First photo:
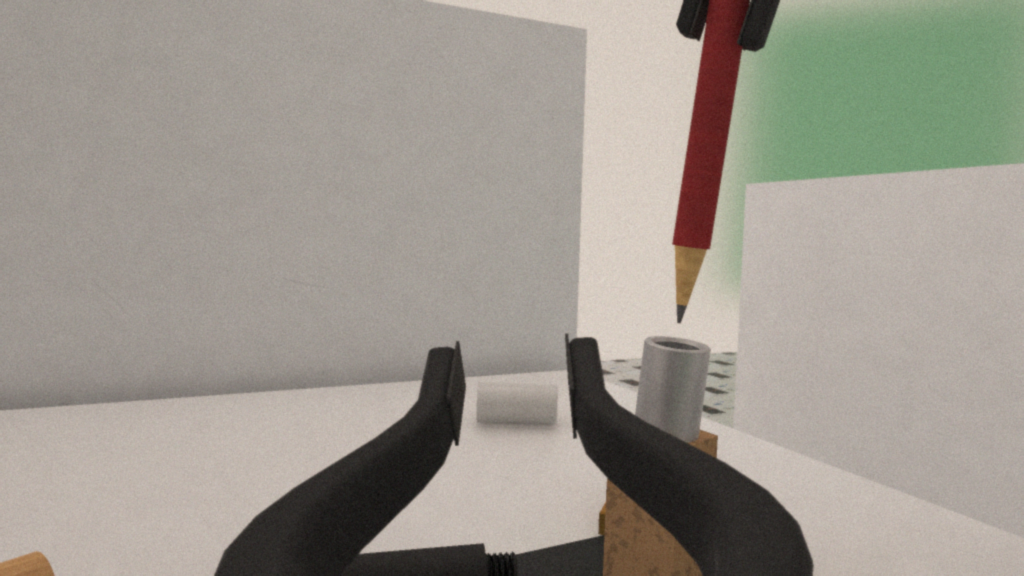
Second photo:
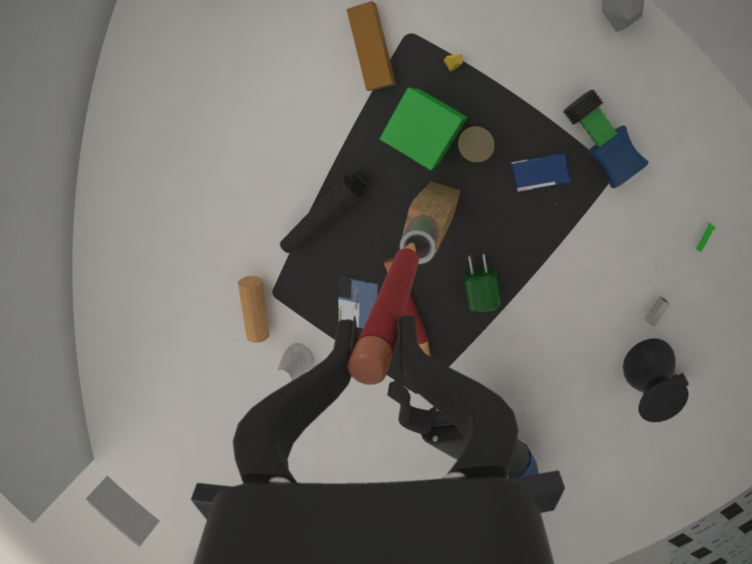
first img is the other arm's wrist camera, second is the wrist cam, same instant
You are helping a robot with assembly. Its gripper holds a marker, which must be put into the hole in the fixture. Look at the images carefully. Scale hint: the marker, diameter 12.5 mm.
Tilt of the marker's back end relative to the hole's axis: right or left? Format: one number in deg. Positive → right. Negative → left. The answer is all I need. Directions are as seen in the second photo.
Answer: 0
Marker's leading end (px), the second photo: (412, 242)
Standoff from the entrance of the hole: 6 mm
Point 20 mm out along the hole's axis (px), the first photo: (685, 284)
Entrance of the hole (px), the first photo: (677, 343)
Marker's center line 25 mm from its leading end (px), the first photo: (690, 250)
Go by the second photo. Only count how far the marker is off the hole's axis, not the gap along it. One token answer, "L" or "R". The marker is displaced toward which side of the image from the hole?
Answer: L
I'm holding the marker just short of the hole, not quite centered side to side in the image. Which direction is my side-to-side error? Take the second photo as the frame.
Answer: Leftward.
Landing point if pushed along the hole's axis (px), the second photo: (414, 238)
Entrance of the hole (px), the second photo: (417, 247)
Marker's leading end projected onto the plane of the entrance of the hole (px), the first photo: (676, 339)
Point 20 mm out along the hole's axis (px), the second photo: (413, 261)
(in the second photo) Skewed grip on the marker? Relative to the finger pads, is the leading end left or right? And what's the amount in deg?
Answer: 11 degrees right
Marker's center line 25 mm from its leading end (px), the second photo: (407, 258)
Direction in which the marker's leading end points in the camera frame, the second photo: [0.20, -0.44, 0.88]
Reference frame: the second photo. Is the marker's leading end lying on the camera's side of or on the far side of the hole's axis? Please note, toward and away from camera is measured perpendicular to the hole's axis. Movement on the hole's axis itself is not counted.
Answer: Camera's side
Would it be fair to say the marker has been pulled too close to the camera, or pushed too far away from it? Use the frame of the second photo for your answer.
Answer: pulled
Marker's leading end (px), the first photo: (678, 323)
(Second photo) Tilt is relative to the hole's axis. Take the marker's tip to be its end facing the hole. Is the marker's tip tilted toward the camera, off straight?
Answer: No.
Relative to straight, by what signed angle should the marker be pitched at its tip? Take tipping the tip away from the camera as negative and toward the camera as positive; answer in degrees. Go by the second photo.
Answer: +2°
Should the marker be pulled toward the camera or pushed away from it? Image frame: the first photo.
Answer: pulled
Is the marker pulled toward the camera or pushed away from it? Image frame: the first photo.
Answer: pushed
